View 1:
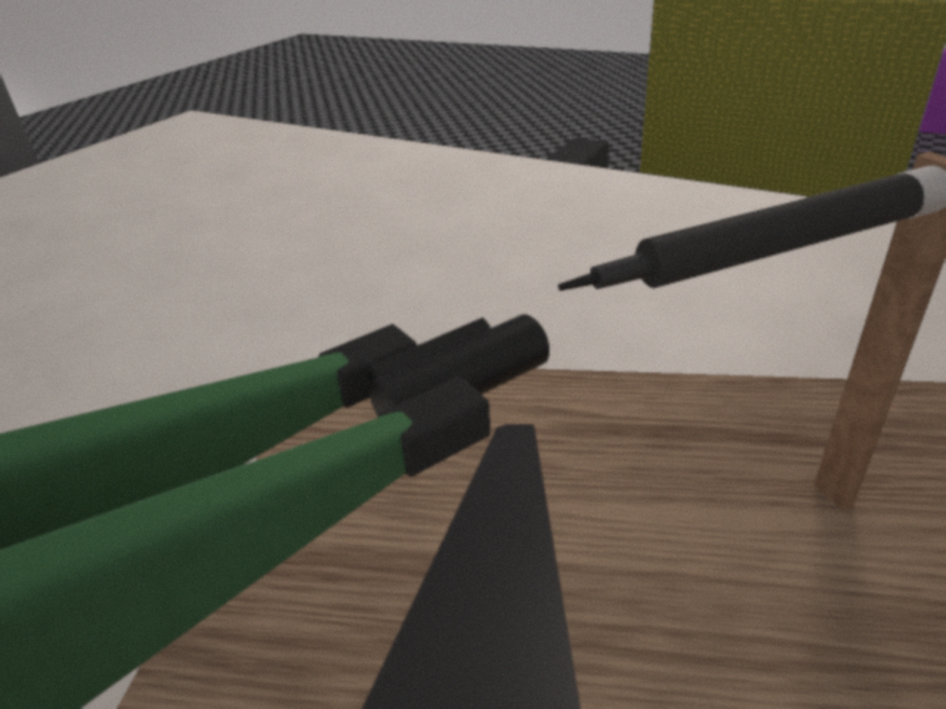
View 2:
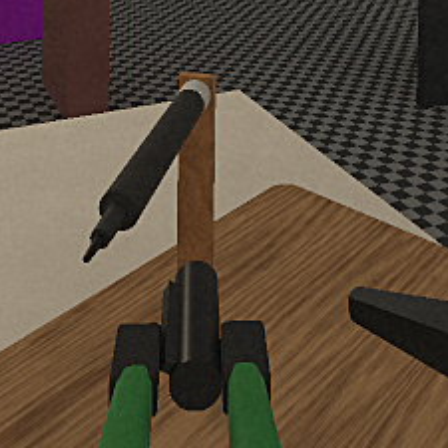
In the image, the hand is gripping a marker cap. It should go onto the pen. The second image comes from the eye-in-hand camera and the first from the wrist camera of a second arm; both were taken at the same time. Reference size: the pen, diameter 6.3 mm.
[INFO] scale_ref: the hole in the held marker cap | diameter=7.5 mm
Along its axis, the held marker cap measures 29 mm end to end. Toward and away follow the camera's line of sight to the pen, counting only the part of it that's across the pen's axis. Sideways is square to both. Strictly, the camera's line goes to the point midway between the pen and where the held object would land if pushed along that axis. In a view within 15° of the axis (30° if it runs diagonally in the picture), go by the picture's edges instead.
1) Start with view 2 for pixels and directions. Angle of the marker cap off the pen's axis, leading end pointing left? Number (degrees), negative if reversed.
12.2
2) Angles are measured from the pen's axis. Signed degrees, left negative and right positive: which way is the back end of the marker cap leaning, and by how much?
+12.2°
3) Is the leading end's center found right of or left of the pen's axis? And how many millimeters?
Right, 25.0 mm
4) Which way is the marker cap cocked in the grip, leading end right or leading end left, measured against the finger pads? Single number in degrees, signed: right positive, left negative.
0.0
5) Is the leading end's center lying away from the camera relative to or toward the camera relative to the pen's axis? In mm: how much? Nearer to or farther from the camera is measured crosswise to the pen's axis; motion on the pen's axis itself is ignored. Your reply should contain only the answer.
Toward, 28.3 mm
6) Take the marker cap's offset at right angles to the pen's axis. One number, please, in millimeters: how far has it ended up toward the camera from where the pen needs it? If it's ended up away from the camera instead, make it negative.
+28.3 mm
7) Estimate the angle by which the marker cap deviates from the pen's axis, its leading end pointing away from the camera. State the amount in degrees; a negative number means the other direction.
7.0
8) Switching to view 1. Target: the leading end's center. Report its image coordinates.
[533, 338]
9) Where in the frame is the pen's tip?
[559, 287]
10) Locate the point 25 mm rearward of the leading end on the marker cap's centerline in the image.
[408, 397]
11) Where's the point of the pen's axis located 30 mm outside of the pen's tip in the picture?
[437, 319]
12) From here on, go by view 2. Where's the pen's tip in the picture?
[86, 259]
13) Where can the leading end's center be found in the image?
[196, 281]
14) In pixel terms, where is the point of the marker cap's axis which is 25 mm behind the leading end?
[195, 366]
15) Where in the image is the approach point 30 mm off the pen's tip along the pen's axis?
[31, 341]
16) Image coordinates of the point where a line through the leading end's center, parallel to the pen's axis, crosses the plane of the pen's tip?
[219, 222]
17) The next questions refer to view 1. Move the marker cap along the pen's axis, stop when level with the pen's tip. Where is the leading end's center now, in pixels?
[651, 305]
